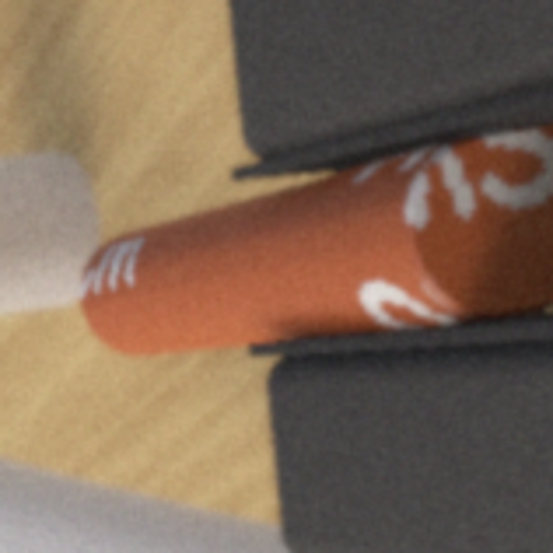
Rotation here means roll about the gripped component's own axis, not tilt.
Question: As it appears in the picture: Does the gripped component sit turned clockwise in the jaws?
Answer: no
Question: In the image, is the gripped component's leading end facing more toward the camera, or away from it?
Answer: away
